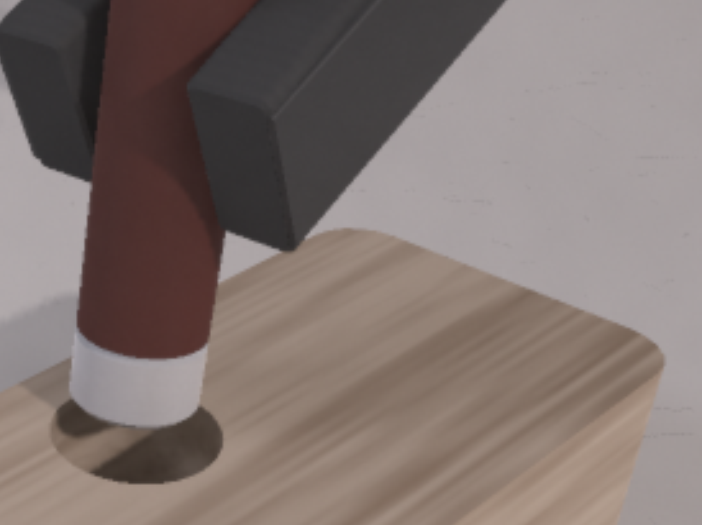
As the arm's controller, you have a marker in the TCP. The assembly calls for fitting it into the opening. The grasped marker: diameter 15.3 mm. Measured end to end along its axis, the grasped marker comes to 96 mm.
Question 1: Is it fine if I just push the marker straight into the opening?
Not yet. Tilt the marker's top 3° left and 4° towards the camera, pivoting on its lower end. Shift the marker 5.5 mm towards the camera. Then guide it straight in.
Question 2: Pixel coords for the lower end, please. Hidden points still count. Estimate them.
x=132, y=400
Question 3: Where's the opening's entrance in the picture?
x=135, y=432
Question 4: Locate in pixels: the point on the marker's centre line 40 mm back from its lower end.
x=176, y=72
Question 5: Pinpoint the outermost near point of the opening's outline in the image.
x=132, y=483
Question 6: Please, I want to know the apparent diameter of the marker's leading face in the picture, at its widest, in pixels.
113 px
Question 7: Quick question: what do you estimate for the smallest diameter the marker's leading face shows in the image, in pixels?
54 px
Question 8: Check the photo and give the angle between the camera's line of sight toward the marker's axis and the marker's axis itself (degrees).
61°
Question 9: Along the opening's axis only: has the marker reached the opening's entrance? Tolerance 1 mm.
Yes
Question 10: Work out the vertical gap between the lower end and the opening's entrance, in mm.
0.8 mm
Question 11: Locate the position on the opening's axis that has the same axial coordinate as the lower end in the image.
x=136, y=427
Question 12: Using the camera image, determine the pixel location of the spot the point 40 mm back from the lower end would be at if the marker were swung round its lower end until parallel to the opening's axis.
x=155, y=80
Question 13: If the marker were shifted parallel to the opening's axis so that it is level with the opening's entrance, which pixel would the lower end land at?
x=132, y=406
